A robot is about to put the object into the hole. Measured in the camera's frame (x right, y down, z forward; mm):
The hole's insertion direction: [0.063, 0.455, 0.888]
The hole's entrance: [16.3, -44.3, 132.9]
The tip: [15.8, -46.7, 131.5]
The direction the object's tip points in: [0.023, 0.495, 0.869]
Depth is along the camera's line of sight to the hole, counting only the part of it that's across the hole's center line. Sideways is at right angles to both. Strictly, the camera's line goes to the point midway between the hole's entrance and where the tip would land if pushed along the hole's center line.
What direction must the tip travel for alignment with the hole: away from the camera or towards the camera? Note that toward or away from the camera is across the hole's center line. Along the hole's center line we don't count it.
towards
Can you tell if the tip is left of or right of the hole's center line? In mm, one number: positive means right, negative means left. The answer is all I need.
-0.4
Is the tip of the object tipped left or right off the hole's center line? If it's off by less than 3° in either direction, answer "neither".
neither
